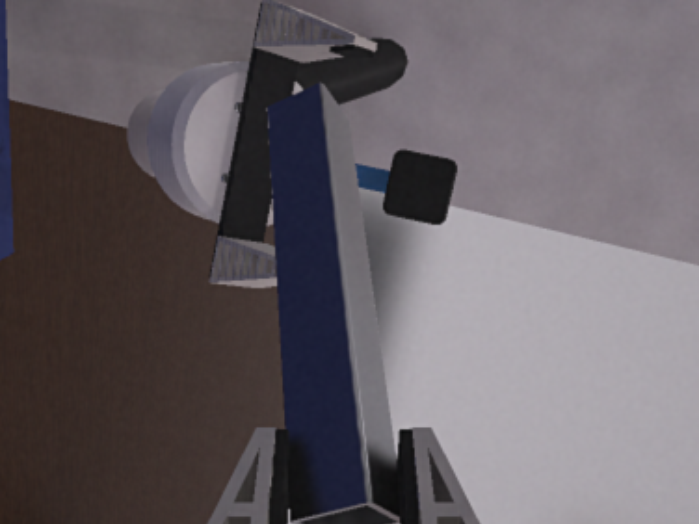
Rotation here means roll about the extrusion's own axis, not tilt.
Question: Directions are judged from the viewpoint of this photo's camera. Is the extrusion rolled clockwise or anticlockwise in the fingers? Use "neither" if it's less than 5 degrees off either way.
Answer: Anticlockwise
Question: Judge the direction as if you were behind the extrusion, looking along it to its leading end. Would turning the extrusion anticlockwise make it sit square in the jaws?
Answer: No
